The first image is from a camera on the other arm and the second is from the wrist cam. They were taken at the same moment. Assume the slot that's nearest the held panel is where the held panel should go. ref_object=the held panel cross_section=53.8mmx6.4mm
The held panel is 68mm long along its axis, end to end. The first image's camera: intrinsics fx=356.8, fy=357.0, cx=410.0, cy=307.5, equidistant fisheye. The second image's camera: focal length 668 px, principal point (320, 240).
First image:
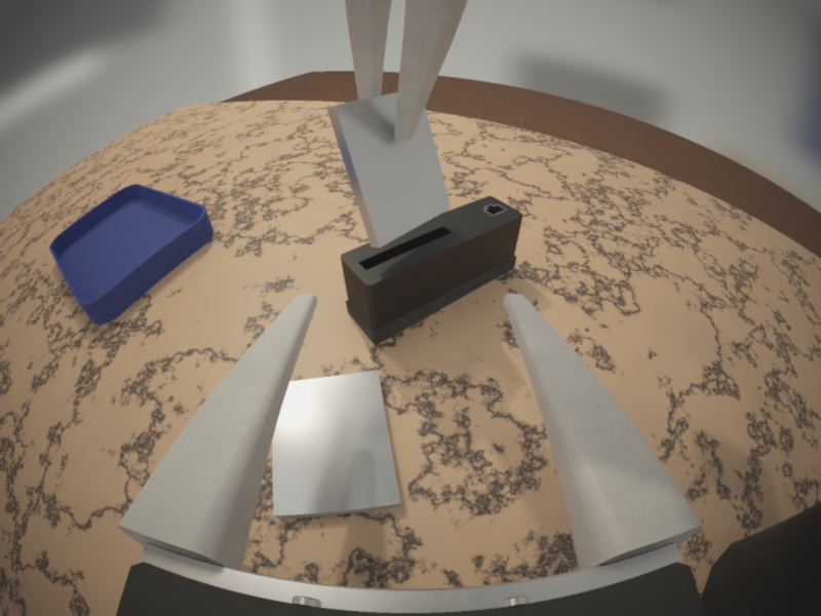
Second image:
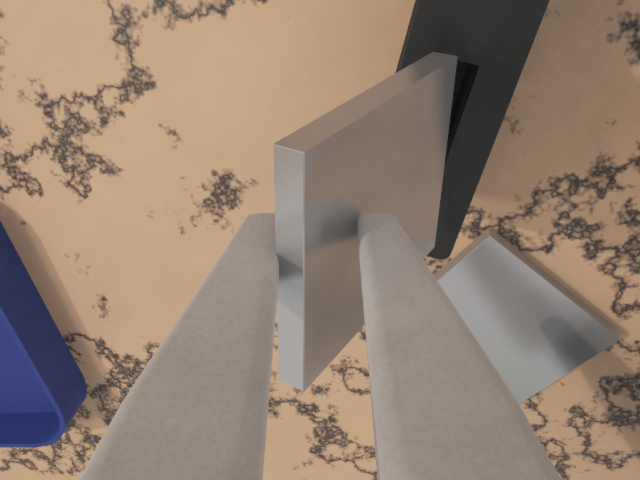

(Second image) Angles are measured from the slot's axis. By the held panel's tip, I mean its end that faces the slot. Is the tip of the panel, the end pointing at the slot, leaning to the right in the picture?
Yes

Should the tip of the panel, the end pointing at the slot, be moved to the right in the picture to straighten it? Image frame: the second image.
No

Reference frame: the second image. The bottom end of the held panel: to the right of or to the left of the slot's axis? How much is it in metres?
0.0003 m right

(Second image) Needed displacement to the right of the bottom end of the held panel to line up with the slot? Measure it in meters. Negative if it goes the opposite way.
-0.0003

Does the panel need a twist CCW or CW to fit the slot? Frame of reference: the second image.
It needs an 11° twist CW.

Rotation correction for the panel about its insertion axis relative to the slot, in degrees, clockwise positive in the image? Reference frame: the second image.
+11

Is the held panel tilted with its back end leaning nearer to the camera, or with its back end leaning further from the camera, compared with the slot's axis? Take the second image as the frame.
nearer

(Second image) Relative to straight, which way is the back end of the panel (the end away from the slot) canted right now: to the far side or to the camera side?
Camera side

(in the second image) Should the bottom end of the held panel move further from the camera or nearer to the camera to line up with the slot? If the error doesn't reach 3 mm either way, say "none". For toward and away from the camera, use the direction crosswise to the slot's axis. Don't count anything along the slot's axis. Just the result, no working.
further

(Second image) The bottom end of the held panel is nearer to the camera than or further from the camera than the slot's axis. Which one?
nearer
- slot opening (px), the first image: (407, 246)
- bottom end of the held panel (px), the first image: (414, 226)
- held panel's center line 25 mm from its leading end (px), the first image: (401, 179)
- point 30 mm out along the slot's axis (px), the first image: (406, 195)
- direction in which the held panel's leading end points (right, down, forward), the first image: [0.26, 0.84, 0.48]
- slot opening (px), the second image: (433, 156)
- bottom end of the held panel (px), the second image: (434, 156)
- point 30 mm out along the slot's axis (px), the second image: (428, 210)
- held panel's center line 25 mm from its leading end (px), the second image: (391, 192)
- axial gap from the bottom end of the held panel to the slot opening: 0.0102 m
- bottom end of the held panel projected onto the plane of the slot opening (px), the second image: (435, 139)
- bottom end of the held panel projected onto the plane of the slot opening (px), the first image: (414, 242)

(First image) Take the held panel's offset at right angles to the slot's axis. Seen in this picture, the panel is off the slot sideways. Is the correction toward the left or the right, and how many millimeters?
Toward the left, 3.5 mm

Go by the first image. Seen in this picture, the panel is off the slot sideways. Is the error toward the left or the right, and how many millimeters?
Toward the right, 3.5 mm
